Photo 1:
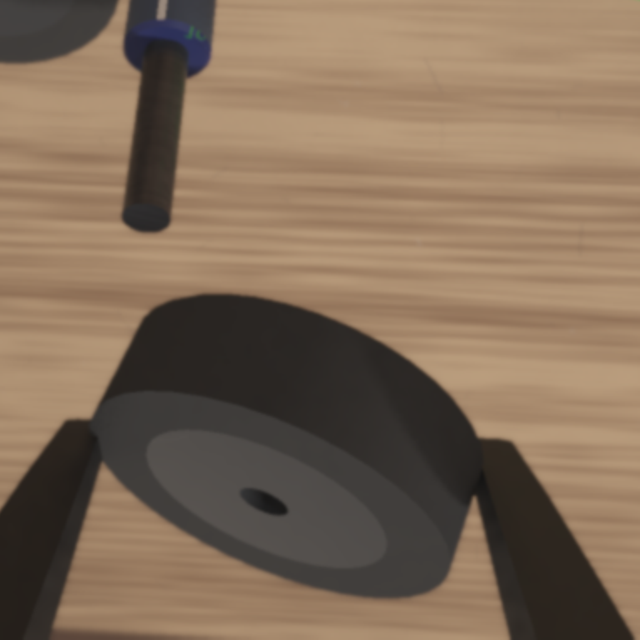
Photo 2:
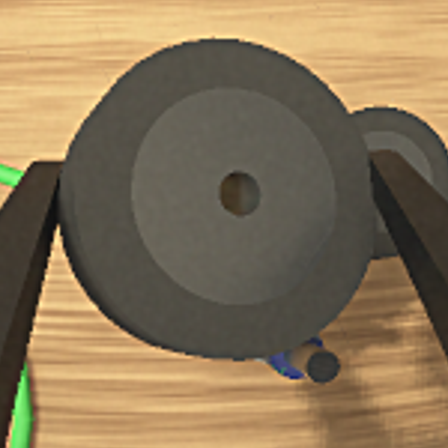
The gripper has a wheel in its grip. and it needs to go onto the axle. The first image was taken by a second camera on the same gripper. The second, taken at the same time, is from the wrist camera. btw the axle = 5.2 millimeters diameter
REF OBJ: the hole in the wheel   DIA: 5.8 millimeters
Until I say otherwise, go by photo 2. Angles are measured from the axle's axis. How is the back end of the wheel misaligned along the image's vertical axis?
Tilted up

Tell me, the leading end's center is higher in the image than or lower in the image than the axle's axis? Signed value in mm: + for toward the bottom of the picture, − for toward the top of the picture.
-24.6
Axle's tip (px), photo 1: (146, 218)
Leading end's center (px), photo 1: (305, 401)
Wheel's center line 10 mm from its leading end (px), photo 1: (274, 477)
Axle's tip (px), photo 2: (323, 367)
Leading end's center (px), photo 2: (203, 208)
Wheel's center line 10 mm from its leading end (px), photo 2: (230, 197)
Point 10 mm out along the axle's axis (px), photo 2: (337, 375)
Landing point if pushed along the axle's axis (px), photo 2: (201, 212)
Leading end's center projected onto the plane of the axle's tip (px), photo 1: (307, 351)

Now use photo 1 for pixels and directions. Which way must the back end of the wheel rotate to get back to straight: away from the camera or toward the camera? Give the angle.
Toward the camera, 2.6°

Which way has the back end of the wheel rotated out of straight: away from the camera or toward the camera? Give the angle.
Away from the camera, 2.6°

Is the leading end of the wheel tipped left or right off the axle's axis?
Right

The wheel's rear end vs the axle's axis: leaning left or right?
Left
